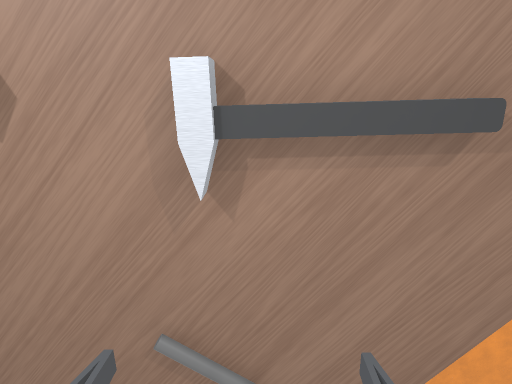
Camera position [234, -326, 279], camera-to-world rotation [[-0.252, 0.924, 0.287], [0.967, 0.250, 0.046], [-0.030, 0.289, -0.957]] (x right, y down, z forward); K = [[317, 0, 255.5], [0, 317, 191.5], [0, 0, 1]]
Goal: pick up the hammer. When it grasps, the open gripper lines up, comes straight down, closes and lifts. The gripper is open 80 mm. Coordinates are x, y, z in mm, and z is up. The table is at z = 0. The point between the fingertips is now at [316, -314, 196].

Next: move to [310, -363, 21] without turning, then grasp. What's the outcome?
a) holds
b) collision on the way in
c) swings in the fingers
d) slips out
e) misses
c

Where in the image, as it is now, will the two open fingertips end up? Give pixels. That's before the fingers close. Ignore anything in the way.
[152, 176] and [246, 176]

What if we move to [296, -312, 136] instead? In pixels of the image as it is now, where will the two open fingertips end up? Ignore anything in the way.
[180, 232] and [343, 232]

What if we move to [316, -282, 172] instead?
[218, 330] and [418, 332]

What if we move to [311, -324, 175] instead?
[115, 301] and [322, 302]

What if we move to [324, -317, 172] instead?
[131, 325] and [328, 327]

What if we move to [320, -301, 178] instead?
[167, 338] and [374, 340]

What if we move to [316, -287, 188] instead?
[199, 357] and [426, 360]
